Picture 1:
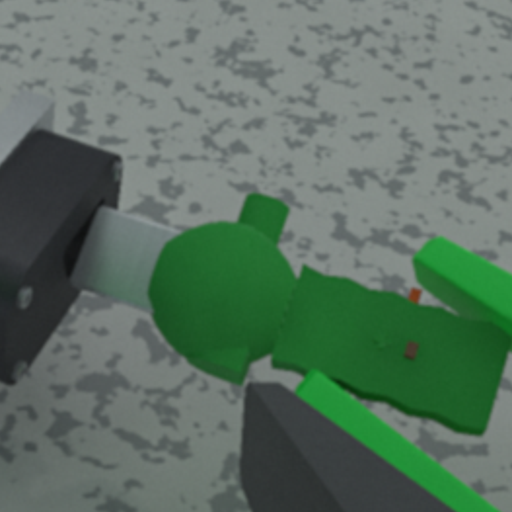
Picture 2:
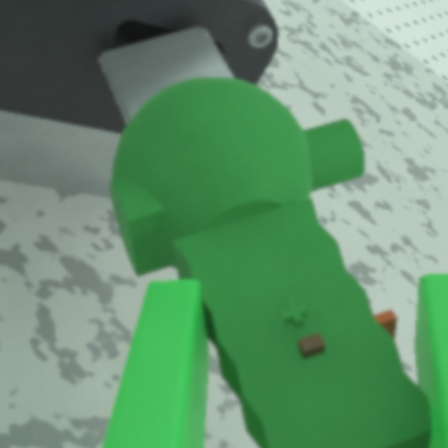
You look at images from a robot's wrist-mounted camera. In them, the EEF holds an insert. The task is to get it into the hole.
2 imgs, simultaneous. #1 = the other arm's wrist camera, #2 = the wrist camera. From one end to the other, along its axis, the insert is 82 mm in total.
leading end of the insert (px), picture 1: [87, 250]
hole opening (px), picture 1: [83, 241]
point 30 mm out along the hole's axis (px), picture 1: [216, 292]
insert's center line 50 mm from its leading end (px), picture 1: [324, 328]
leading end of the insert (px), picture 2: [153, 60]
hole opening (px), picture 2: [161, 58]
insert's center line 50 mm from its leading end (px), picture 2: [264, 277]
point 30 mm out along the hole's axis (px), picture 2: [214, 177]
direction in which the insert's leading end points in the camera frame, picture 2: [-0.39, -0.72, 0.57]
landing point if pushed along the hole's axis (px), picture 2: [150, 52]
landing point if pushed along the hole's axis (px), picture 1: [78, 246]

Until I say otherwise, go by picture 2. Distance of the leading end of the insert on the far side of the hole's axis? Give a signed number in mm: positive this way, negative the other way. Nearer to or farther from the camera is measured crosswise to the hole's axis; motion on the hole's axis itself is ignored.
-2.1

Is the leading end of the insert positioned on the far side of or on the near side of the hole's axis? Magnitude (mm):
near side, 2.1 mm

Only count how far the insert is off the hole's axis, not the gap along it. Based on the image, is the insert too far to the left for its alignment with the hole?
Yes

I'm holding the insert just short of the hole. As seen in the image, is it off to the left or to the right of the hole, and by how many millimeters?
To the left, 1.4 mm

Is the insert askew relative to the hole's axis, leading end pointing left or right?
left

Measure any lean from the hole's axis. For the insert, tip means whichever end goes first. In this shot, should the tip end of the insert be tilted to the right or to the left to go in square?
It should be tilted to the right.

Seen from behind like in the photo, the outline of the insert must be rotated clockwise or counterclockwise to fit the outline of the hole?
clockwise

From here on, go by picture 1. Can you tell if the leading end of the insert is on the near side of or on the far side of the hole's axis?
near side

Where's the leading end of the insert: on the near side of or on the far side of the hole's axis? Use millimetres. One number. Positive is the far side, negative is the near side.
-2.1
